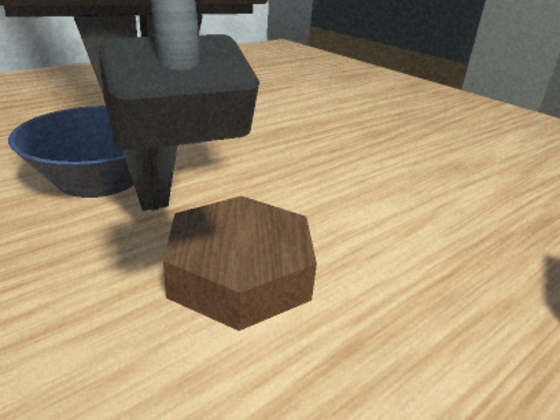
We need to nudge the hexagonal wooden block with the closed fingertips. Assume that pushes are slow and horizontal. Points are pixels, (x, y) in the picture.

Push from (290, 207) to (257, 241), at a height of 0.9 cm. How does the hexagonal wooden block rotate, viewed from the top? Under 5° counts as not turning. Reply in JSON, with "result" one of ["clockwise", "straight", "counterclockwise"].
{"result": "straight"}
